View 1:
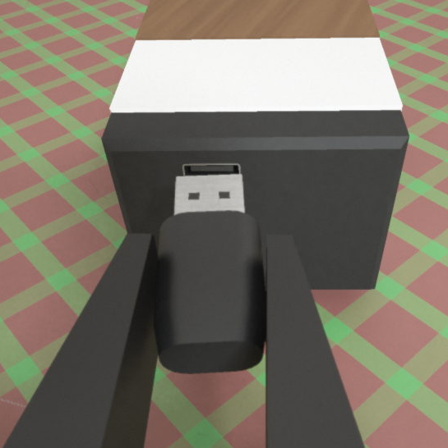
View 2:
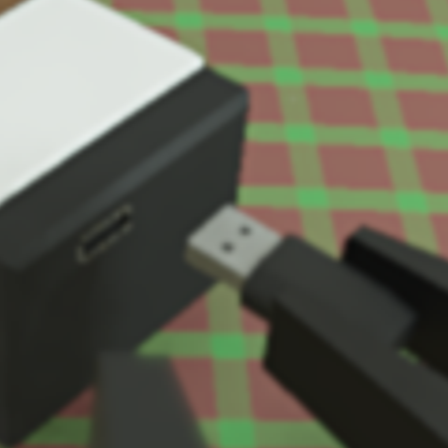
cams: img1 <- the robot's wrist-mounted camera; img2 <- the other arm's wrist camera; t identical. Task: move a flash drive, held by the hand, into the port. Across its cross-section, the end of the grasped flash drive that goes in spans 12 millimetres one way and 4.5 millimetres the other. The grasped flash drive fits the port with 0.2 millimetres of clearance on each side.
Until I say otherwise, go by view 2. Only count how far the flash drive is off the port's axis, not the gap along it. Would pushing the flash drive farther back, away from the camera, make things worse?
No
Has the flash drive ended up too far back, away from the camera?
No
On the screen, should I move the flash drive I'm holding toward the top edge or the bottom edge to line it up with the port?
bottom
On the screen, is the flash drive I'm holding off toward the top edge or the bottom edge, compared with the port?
top
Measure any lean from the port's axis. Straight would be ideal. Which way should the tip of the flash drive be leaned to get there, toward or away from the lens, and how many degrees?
Away from the lens, 6°
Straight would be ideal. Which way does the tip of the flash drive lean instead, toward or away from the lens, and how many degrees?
Toward the lens, 6°
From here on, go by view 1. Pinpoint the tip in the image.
(209, 184)
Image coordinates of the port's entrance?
(212, 173)
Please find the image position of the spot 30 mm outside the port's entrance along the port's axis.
(201, 268)
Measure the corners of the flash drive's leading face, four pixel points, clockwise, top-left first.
(175, 175), (242, 173), (242, 192), (178, 194)
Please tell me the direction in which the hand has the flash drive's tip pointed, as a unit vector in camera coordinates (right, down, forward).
[-0.07, -0.79, 0.61]
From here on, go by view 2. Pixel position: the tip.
(205, 231)
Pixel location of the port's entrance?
(105, 233)
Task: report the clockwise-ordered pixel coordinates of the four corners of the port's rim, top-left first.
(82, 240), (128, 206), (127, 226), (81, 260)
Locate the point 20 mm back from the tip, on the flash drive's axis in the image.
(306, 293)
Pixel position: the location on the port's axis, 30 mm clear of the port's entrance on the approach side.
(239, 318)
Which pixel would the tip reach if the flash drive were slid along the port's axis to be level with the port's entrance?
(115, 177)
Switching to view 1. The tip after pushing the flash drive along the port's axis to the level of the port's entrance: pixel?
(216, 126)
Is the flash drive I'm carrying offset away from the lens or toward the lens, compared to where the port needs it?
It's offset toward the lens.
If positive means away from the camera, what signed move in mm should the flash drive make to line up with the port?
+12.0 mm
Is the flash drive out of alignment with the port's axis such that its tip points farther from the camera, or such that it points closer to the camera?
Closer
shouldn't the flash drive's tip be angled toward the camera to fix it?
no
